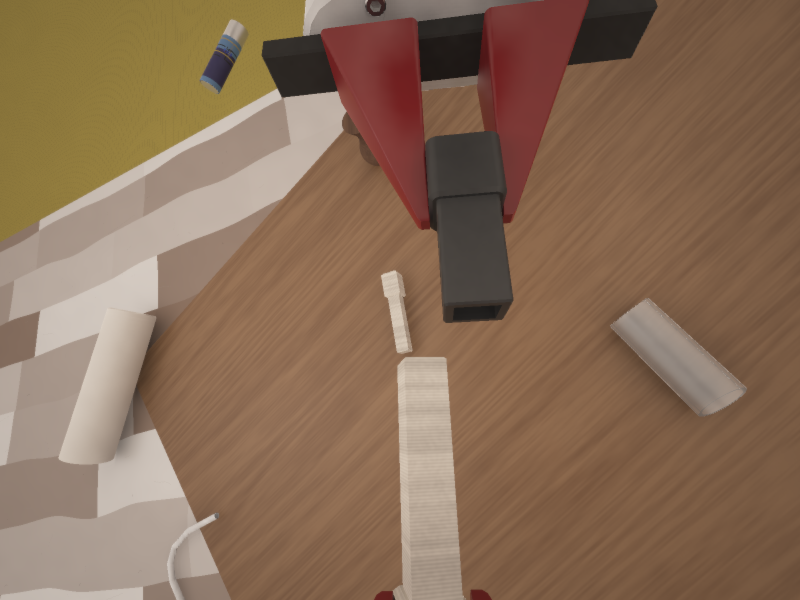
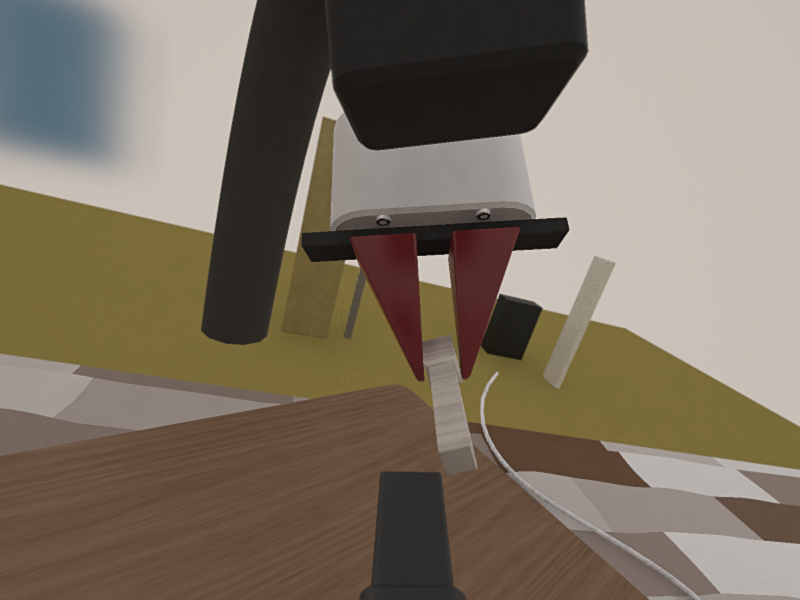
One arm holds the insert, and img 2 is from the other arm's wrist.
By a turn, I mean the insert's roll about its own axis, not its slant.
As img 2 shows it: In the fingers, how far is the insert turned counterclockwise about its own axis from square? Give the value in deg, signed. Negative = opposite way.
12
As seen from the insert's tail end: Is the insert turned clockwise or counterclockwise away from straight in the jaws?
Clockwise
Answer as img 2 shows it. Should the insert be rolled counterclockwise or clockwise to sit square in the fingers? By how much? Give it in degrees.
Clockwise, 12 degrees
